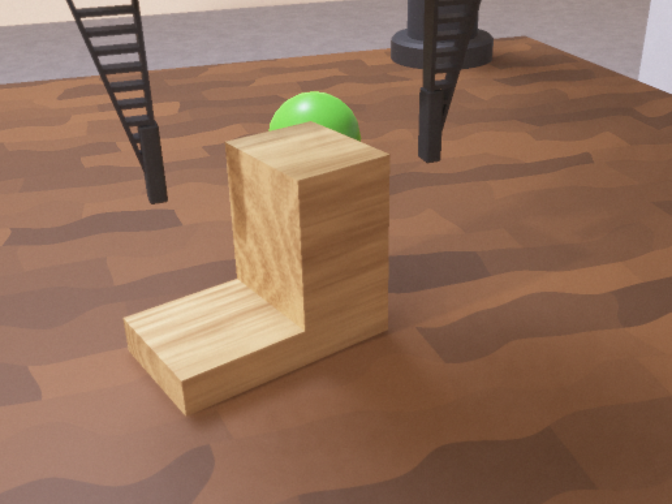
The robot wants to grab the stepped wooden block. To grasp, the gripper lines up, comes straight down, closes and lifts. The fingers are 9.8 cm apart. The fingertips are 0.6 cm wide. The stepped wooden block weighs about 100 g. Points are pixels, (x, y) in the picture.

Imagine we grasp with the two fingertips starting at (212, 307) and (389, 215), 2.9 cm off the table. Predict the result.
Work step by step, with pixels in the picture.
Way in: clear.
The fingers overlap it by 4.3 cm from their tips.
Width at the pads: 4.0 cm
Once gripped, the pads press on it about 10° from head-on.
Weight: about 100 g
Center of mass: (289, 259), 1.0 cm horizontally from the middle of where it's gripped
The pads can hold that.
Answer: It's held firmly, and lifts cleanly.
